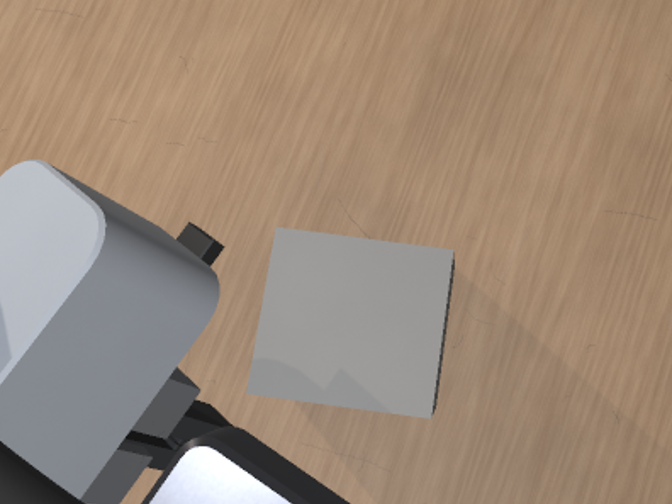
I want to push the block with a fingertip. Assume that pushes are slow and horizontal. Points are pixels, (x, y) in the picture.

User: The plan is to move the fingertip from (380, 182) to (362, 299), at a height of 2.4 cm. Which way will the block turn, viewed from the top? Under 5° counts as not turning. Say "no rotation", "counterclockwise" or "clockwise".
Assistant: no rotation
